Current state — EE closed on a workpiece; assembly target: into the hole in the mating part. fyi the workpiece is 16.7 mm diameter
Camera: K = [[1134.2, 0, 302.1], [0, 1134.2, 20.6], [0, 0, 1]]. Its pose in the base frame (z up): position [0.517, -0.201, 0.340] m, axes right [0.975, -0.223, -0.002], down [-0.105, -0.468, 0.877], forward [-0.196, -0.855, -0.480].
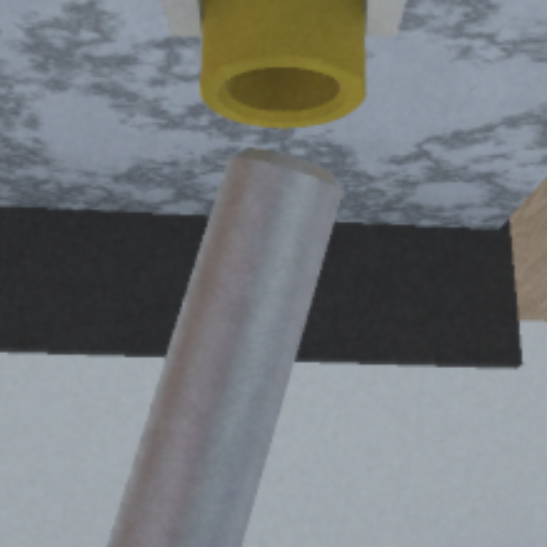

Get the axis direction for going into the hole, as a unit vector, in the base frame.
[0.00, 0.00, -1.00]
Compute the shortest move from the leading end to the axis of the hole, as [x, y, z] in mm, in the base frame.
[-2.1, -4.8, 0.0]
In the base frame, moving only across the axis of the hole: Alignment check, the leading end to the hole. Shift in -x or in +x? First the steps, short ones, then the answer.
Move right ≈ -1.0 mm, along [0.97, -0.24, 0.00]
Move away from the camera ≈ 5.1 mm, along [-0.24, -0.97, 0.00]
x: -1.0 × 0.97 + 5.1 × -0.24 = -2.2 mm
Answer: -x
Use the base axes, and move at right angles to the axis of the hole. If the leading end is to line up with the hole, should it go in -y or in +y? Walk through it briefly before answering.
Move right ≈ -1.0 mm, along [0.97, -0.24, 0.00]
Move away from the camera ≈ 5.1 mm, along [-0.24, -0.97, 0.00]
y: -1.0 × -0.24 + 5.1 × -0.97 = -4.7 mm
Answer: -y
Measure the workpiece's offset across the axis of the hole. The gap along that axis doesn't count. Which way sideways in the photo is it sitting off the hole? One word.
right
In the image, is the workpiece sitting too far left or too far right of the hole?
Right
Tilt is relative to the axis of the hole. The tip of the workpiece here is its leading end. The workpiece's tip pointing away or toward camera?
toward
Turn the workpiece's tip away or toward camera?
away
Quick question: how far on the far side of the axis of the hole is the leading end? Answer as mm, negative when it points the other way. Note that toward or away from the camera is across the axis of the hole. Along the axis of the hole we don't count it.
-5.1
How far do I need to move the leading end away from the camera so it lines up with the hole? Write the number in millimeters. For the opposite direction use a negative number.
5.1
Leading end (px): (289, 162)
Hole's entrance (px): (283, 96)
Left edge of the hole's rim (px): (226, 95)
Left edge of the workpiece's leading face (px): (245, 149)
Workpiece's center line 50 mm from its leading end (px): (178, 531)
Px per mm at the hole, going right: 6.7
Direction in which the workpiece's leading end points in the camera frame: [0.28, -0.93, 0.25]
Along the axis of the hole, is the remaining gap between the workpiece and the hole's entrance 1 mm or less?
No
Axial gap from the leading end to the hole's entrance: 12.6 mm
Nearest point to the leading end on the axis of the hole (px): (282, 175)
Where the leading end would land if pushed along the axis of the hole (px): (289, 81)
